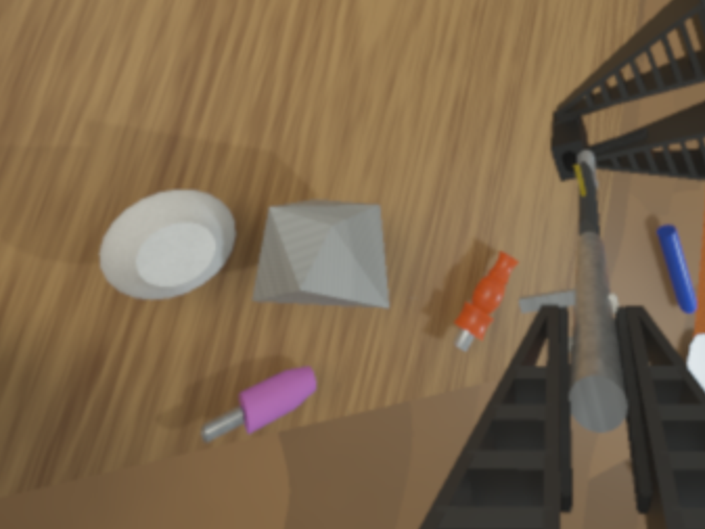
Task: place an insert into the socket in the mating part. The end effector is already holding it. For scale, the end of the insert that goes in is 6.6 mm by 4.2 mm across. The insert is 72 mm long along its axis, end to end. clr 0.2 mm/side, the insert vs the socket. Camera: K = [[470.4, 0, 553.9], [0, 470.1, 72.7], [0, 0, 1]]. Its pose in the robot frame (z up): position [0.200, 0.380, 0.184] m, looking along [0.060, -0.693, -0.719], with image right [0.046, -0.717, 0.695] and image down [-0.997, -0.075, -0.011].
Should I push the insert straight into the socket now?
No. Tilt the insert's back end 7 deg further from the camera, pivoting on its tip. Roll it 3 deg anticlockwise, as seen from its back end. Shift the insert 0.004 m to the left and 0.001 m further from the camera. Then guide it straight in.

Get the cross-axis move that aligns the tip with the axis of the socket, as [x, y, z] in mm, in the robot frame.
[-1.1, 2.8, -3.4]

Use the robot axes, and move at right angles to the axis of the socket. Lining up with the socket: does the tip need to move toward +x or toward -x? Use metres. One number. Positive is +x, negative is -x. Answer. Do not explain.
-0.001

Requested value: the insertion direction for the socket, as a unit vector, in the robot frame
[0.41, -0.64, -0.65]

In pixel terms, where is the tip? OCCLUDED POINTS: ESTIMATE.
(586, 161)

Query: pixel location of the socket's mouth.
(570, 161)

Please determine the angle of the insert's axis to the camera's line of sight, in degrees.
24 deg

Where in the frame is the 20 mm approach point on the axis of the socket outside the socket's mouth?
(571, 206)

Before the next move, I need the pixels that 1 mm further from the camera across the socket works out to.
3.1

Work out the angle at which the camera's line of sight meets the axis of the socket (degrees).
31 deg

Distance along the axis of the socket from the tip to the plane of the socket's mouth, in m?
0.001 m

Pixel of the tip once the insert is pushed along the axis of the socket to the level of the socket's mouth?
(586, 158)

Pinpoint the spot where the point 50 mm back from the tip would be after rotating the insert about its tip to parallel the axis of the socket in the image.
(598, 312)
